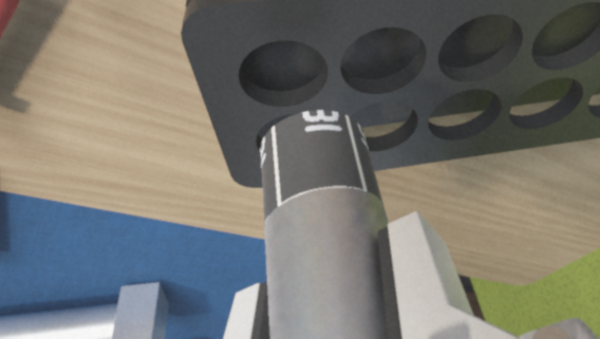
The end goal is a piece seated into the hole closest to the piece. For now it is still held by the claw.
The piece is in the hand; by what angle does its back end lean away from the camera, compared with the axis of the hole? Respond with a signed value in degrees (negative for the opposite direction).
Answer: -1

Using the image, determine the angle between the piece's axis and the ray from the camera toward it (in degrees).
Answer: 51°

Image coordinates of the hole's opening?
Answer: (283, 75)

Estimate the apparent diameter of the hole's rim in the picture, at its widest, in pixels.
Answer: 89 px

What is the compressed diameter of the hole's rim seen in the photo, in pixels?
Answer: 66 px

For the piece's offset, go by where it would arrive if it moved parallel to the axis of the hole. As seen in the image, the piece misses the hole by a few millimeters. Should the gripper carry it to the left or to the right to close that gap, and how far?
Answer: To the left, 5.8 mm

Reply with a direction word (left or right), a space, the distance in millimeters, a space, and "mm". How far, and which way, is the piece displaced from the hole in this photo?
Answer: right 5.8 mm

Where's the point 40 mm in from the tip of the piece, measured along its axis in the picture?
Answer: (340, 312)

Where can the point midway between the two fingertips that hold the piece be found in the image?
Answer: (335, 270)

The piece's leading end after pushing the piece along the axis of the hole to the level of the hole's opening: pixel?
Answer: (302, 67)

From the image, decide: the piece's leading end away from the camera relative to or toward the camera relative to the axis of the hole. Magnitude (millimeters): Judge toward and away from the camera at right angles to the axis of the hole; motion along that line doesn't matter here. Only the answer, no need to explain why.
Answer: Toward, 2.5 mm

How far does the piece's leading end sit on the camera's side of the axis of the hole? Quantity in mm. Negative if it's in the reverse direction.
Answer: 2.5

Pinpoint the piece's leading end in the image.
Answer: (313, 145)

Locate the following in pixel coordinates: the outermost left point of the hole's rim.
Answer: (239, 80)

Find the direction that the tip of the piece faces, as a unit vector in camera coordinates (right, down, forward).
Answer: [-0.16, -0.67, 0.72]

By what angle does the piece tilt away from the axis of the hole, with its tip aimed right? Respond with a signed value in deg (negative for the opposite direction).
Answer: -1
